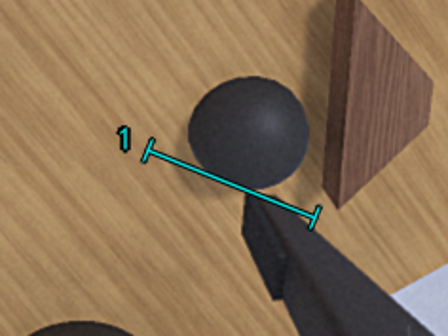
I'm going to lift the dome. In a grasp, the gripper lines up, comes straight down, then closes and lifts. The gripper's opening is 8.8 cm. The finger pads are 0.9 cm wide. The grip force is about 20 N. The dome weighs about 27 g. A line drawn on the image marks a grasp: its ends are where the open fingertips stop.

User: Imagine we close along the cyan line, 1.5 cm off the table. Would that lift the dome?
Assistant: No
